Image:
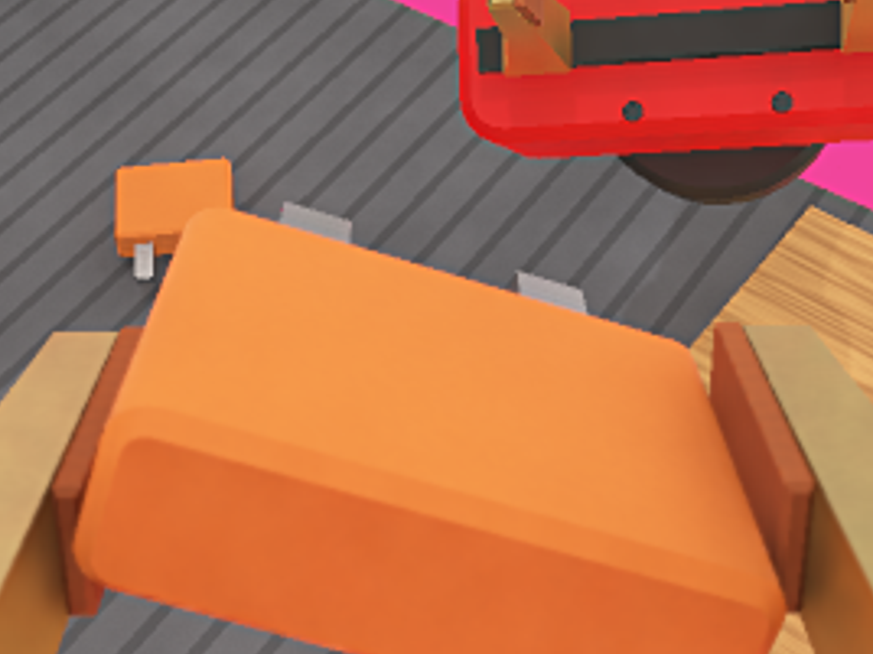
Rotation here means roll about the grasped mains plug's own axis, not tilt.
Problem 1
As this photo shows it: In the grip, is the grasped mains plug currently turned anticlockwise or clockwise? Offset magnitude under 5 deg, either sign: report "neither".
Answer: clockwise
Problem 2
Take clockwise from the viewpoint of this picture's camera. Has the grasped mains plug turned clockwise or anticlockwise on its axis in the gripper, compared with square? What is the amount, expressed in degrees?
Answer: 19 deg clockwise
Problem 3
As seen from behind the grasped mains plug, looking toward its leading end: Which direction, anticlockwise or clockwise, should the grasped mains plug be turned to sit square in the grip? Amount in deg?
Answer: 19 deg anticlockwise
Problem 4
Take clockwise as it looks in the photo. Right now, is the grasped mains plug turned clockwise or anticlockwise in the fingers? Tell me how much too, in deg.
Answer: 19 deg clockwise
